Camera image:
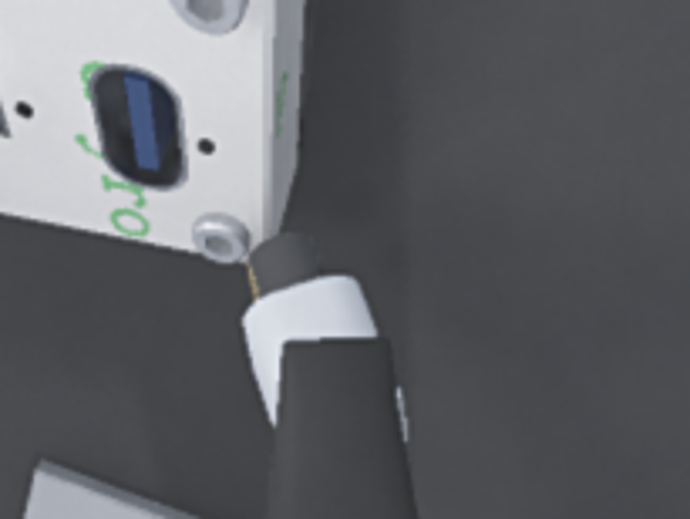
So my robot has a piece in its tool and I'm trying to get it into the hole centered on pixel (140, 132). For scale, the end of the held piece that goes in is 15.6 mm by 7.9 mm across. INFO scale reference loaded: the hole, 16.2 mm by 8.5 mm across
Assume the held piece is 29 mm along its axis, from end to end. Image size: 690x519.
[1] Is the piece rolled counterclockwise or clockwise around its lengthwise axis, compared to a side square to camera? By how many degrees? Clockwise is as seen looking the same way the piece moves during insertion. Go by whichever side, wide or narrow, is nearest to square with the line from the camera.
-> clockwise, 7°
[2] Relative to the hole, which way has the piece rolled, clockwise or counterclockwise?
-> counterclockwise
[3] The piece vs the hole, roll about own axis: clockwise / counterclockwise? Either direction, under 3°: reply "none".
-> counterclockwise
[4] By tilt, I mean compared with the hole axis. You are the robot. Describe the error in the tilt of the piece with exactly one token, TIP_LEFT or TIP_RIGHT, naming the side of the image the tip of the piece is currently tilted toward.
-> TIP_LEFT
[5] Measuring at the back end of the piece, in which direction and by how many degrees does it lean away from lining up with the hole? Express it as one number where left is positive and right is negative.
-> -30°
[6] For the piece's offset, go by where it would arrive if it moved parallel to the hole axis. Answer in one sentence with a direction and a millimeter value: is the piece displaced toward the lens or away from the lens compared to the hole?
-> It is displaced 11 mm away from the lens.
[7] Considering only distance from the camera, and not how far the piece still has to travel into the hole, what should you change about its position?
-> Move it closer to the camera
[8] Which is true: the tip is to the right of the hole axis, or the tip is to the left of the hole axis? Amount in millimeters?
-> right, 19 mm
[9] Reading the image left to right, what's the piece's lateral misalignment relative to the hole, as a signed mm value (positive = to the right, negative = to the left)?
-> +19 mm
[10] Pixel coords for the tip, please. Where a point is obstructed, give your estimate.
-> [282, 269]
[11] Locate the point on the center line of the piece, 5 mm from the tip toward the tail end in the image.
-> [295, 305]
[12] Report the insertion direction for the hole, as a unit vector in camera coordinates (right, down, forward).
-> [0.18, -0.89, 0.43]
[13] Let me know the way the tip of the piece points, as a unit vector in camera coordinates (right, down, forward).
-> [-0.33, -0.90, 0.28]
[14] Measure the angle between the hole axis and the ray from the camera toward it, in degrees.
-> 49°
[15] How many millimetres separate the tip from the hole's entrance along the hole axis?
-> 3 mm
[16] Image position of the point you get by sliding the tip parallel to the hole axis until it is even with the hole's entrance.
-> [286, 252]
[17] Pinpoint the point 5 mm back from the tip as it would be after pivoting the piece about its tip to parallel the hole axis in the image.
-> [273, 303]
